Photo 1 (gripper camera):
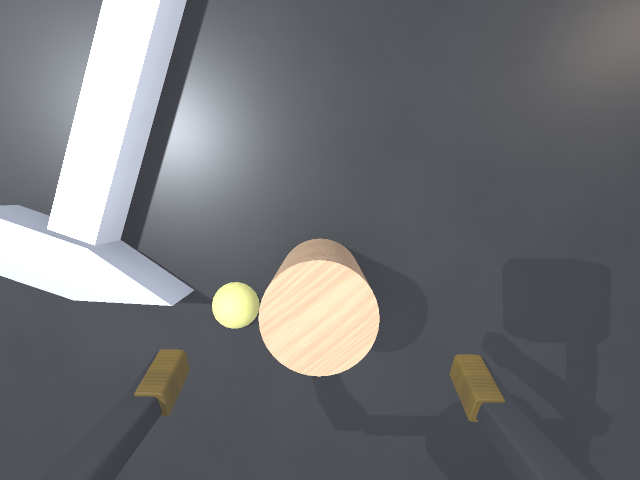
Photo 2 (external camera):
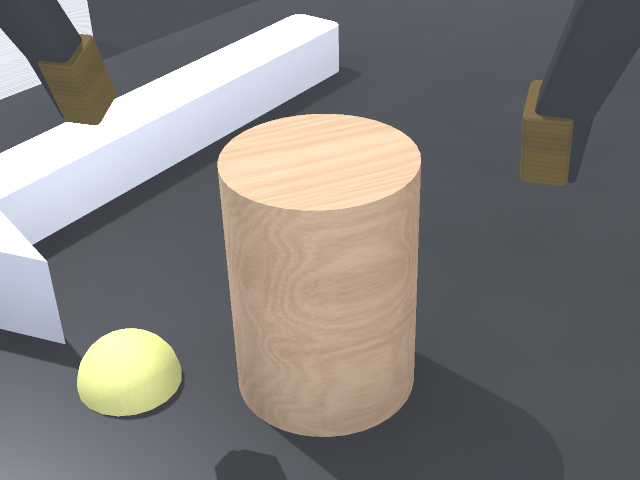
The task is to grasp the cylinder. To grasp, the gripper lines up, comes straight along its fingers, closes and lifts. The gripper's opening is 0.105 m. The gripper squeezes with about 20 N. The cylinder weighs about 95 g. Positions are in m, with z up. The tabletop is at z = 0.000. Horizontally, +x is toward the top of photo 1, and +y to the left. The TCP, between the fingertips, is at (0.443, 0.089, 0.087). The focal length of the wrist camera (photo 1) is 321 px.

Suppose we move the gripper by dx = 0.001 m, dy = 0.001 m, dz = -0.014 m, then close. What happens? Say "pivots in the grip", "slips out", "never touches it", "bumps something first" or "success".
slips out

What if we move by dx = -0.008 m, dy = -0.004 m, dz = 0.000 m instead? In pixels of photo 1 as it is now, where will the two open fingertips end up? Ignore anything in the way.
(199, 378) and (460, 383)

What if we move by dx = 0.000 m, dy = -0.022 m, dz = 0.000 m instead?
(242, 360) and (506, 365)
